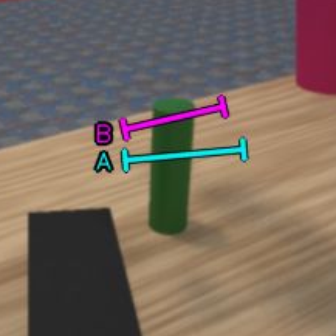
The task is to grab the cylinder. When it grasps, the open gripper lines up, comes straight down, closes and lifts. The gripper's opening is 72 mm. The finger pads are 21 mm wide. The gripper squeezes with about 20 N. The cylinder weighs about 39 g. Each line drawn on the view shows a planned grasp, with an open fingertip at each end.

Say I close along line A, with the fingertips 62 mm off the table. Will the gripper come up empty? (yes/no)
yes
